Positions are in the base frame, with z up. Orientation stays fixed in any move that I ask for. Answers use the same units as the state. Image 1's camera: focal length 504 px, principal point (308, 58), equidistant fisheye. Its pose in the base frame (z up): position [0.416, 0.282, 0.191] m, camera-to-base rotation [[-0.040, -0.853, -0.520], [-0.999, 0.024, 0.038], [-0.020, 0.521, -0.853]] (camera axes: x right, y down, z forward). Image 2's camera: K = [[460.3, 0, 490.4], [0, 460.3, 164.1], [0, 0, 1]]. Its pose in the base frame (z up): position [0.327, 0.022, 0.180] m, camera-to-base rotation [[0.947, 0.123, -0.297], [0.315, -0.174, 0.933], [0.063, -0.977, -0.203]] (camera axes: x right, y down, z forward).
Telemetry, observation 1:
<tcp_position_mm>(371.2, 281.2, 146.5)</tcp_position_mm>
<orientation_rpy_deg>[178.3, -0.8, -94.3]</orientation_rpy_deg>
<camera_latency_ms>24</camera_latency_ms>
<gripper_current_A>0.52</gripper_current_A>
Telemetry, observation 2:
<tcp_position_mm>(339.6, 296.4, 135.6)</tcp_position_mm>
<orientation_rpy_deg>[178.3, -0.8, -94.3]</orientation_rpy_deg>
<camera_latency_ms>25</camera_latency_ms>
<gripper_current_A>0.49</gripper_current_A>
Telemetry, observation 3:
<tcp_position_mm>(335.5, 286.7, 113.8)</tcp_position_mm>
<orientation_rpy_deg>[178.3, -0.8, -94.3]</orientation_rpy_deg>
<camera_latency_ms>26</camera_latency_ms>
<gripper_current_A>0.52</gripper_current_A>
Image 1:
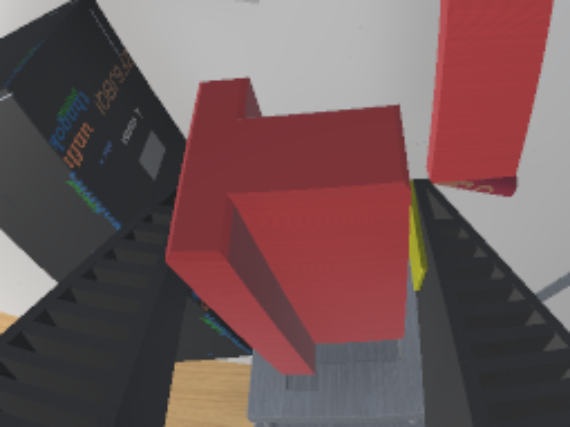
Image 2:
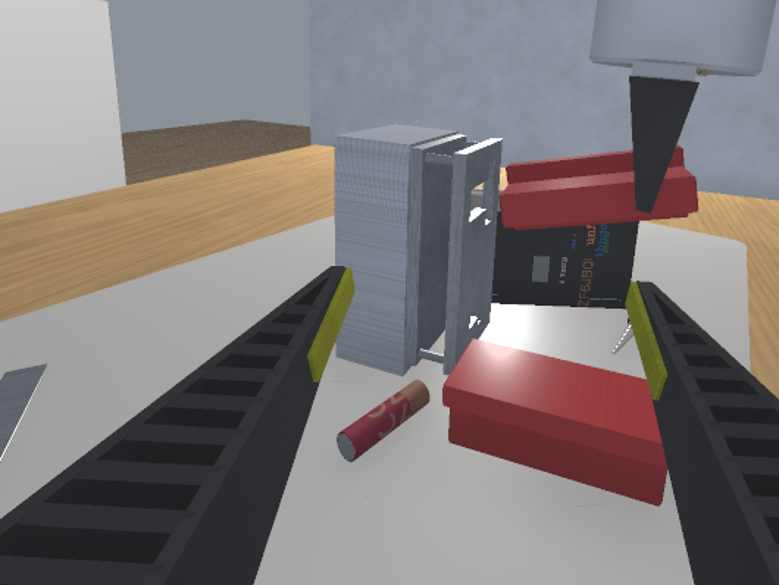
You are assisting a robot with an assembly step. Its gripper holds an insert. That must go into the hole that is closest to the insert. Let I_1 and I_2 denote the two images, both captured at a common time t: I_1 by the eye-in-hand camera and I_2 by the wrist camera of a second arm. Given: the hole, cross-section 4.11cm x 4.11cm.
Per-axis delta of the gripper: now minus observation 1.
(-35.7, 5.5, -32.7)
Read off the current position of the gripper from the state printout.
(335.5, 286.7, 113.8)
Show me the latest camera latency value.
26 ms
